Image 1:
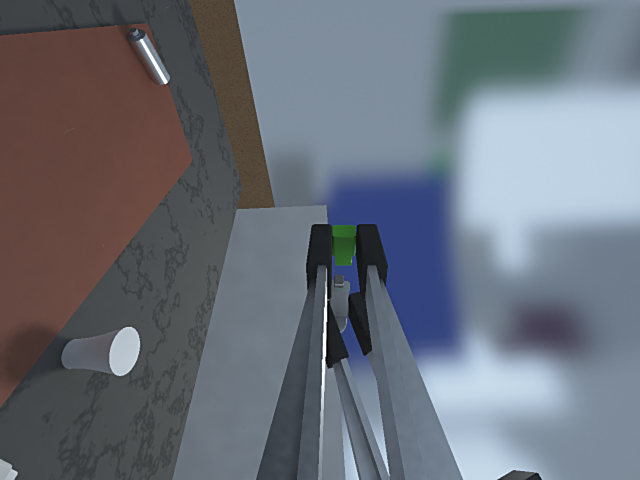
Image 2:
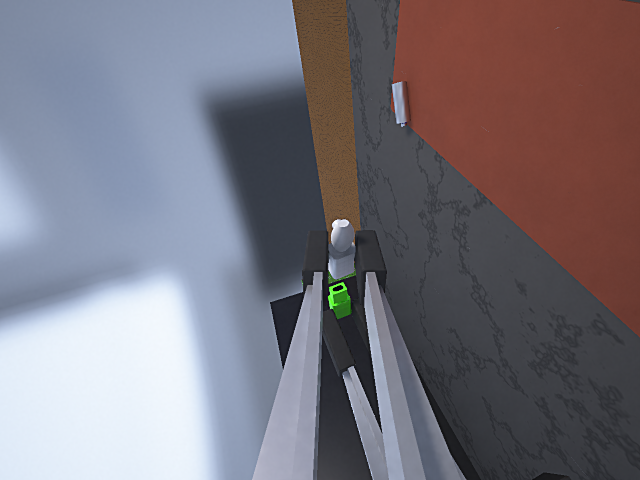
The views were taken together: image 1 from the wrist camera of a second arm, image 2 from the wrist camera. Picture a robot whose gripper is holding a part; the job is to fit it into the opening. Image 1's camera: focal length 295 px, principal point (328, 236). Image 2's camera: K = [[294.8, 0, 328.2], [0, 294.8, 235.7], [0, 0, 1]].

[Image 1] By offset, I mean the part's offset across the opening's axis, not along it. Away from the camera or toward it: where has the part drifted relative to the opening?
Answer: Toward it
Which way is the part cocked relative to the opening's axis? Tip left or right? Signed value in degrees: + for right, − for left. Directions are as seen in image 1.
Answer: 0
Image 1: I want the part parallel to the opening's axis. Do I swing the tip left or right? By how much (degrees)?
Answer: 0°
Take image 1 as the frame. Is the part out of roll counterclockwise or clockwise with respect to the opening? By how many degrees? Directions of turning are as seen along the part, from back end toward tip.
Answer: Hard to tell from this view: probably between 10° clockwise and 20° counterclockwise. I'd look again from closer, or from another side.
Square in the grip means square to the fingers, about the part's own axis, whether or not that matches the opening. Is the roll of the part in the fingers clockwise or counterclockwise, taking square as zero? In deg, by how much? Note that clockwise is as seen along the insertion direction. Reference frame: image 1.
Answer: Hard to tell from this view: somewhere between 7° counterclockwise and 37° counterclockwise. I'd look again from closer, or from another side.
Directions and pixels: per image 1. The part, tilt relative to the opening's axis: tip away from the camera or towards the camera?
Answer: away
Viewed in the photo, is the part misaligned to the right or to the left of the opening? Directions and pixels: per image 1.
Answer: Left
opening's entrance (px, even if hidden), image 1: (343, 261)
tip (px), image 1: (339, 275)
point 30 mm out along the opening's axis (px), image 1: (342, 292)
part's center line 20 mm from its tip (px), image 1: (338, 300)
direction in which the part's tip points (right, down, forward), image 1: [-0.01, -0.86, -0.52]
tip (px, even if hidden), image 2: (340, 275)
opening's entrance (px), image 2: (338, 288)
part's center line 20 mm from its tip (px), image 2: (341, 256)
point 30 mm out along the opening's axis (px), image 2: (333, 252)
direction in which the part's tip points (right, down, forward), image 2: [0.01, 0.59, 0.80]
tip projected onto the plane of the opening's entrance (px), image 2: (342, 288)
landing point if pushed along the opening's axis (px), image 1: (339, 262)
